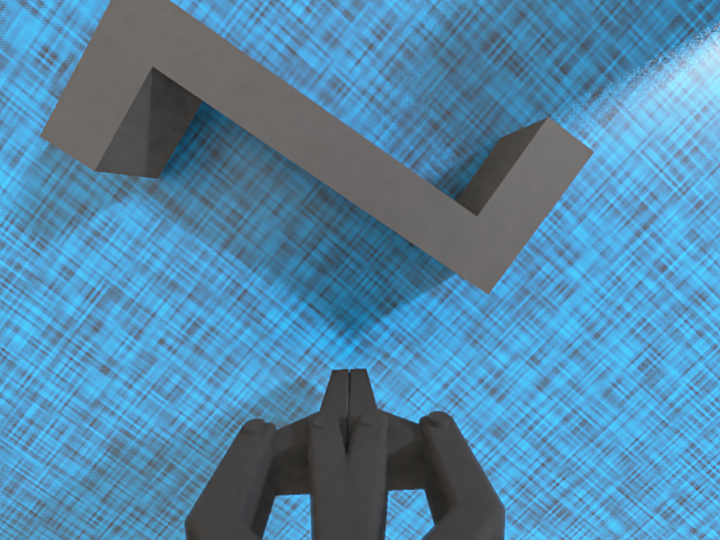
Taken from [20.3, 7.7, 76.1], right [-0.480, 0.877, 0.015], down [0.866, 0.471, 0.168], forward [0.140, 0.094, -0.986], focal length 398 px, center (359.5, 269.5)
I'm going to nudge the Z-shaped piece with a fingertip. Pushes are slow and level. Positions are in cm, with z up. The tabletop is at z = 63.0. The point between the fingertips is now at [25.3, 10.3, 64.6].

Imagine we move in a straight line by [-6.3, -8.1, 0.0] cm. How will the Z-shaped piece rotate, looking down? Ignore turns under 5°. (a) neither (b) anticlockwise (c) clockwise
c

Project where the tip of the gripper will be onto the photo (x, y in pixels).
[196, 58]

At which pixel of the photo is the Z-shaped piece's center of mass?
[325, 152]

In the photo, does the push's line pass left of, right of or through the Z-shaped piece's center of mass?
Left of it
